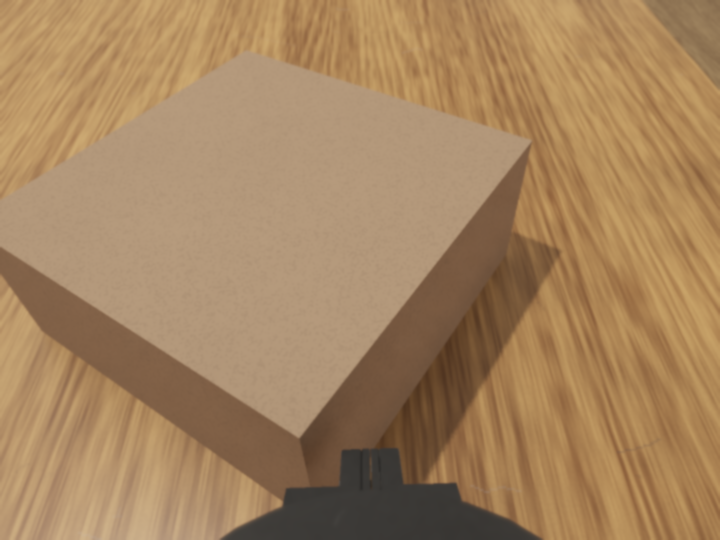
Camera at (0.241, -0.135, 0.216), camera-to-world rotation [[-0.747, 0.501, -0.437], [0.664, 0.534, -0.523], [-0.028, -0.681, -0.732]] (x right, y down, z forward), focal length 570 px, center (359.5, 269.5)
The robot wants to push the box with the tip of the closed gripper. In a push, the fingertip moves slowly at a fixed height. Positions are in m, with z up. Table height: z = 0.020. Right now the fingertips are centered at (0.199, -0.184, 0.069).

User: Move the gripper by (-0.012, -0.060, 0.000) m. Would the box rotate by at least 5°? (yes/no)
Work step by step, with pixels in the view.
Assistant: The push goes from (370, 469) to (275, 314).
In the view, it goes mostly up.
The center of mass is at (275, 240). Projected to the push's height, it's at (269, 209).
The push's line passes left of the center of mass.
Pushing up, left of the center of mass, turns it clockwise.
Answer: yes

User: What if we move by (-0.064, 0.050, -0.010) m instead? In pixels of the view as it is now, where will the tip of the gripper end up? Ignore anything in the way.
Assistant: (660, 462)

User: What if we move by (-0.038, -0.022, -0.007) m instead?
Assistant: (412, 351)

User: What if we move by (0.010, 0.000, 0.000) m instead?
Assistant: (340, 495)
